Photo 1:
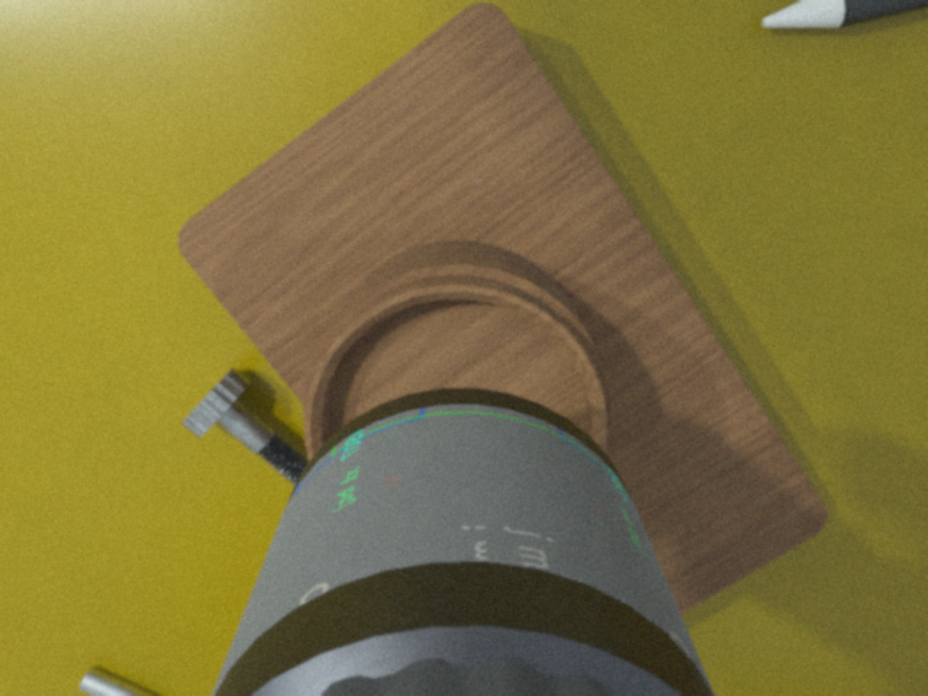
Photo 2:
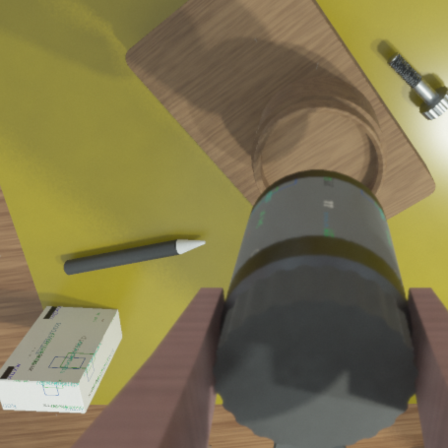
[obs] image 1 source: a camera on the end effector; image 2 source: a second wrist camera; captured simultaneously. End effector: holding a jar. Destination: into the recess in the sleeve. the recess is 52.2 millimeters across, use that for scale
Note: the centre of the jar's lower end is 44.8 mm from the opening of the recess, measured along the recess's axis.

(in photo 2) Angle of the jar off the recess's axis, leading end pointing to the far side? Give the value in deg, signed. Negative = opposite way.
2

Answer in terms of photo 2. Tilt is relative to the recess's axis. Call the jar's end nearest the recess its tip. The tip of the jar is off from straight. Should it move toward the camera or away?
toward

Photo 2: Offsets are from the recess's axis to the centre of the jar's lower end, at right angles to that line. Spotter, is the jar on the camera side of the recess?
No

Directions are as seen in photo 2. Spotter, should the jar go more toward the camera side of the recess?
Yes

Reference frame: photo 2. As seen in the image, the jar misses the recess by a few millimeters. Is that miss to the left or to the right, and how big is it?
To the left, 1.0 mm

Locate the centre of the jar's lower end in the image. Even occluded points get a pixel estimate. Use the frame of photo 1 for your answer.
(460, 546)

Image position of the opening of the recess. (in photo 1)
(456, 434)

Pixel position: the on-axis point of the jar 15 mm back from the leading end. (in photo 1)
(461, 611)

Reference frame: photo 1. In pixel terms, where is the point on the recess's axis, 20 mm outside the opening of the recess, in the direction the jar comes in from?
(455, 479)

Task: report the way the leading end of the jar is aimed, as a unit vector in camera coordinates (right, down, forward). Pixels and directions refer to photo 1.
[-0.01, -0.31, 0.95]

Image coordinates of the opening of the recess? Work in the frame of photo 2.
(319, 170)

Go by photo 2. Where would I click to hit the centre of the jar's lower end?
(317, 230)

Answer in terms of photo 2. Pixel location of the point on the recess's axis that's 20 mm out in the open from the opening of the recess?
(319, 192)

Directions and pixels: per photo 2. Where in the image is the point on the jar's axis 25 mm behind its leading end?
(316, 273)

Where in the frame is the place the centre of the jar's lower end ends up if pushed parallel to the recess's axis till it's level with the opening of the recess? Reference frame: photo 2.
(317, 173)

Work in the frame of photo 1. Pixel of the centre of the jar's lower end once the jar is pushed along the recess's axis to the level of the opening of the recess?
(461, 427)

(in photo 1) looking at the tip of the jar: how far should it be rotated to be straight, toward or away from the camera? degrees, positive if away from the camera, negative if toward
+2°
